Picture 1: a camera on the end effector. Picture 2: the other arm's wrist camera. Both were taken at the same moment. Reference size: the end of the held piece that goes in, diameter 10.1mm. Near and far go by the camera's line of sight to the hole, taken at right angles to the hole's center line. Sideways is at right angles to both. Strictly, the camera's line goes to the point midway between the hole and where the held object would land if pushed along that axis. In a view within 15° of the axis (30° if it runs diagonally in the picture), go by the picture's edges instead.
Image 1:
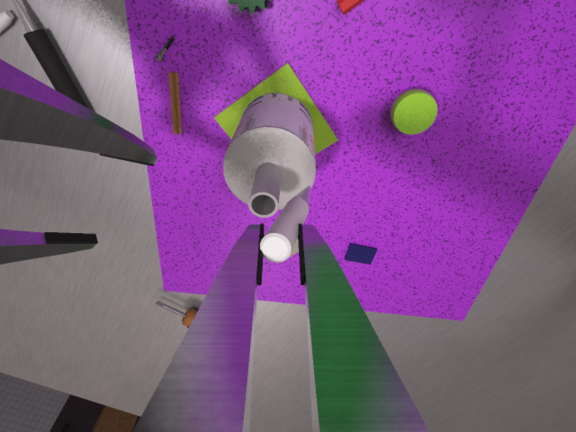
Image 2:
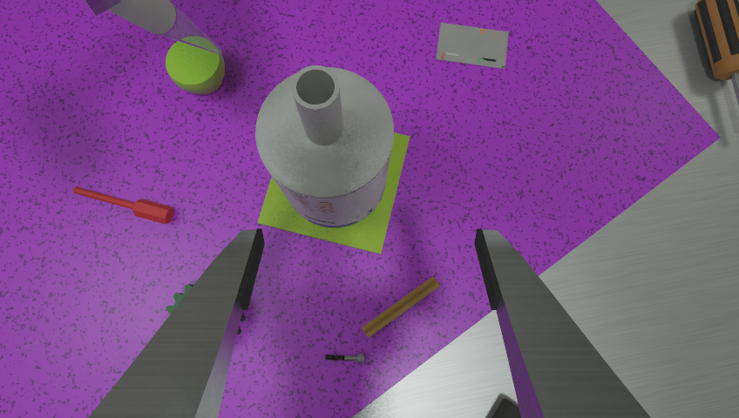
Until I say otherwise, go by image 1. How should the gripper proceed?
Swing the held piece's back end 10° right and 15° away from the camera, pivoting on its tip. Shift the held piece 25.9 mm left and 23.1 mm away from the camera. Then slide it straight in.
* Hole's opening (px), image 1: (263,205)
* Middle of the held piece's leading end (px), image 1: (309,187)
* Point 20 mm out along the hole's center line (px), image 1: (260,223)
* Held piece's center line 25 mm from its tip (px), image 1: (302,199)
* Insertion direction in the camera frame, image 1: [0.05, -0.55, 0.84]
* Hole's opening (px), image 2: (315,86)
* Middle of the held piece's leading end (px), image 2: (219,51)
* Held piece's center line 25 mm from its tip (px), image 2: (186,31)
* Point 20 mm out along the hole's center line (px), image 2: (309,60)
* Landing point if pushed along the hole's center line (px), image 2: (230,70)
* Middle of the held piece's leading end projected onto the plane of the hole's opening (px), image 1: (308,175)
